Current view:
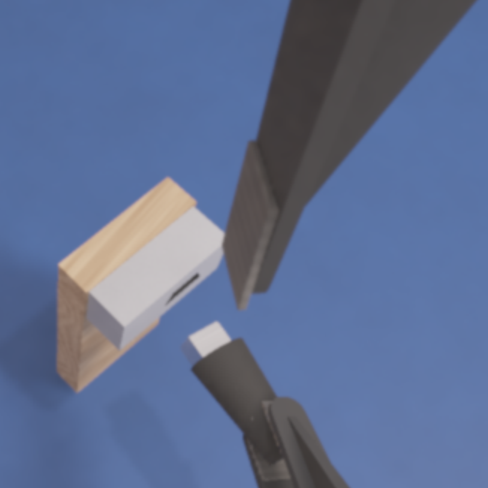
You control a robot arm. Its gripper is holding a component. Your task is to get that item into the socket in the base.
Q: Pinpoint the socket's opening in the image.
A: (183, 287)
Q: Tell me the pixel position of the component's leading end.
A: (201, 332)
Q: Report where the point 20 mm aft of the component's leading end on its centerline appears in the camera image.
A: (232, 376)
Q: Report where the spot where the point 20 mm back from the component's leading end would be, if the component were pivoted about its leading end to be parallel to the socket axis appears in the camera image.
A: (241, 370)
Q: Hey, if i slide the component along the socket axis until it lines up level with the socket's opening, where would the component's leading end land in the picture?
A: (170, 303)
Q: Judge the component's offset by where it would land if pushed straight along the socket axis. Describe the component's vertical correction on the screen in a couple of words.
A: Move it up
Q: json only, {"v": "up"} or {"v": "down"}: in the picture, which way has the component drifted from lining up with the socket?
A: {"v": "down"}
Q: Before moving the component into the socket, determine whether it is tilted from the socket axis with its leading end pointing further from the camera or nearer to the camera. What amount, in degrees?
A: 5° further
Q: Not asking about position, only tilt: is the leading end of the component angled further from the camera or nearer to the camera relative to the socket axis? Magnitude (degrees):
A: 5° further
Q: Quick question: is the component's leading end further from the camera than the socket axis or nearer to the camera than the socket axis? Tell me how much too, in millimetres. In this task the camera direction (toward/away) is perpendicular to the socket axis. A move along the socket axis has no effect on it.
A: Can't tell exactly from this view: probably between 1.0 mm nearer and 11.0 mm further. A closer look or another angle would help.
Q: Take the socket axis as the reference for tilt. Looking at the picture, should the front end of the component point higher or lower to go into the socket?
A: lower
